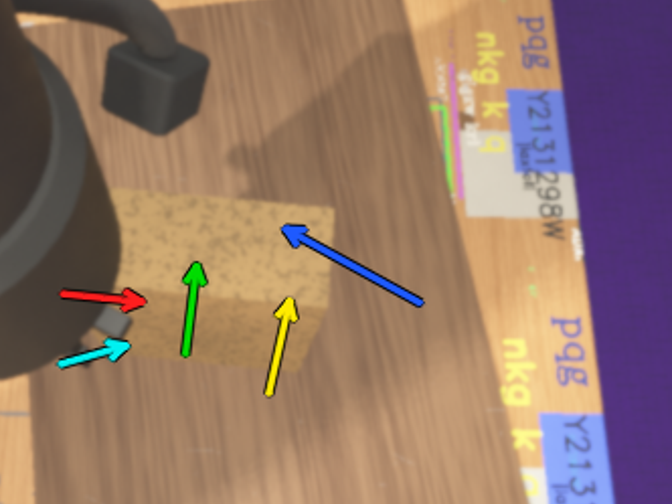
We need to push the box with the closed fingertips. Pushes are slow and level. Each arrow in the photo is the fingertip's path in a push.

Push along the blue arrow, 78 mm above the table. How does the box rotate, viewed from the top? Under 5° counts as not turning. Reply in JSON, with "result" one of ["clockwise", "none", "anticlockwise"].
{"result": "anticlockwise"}
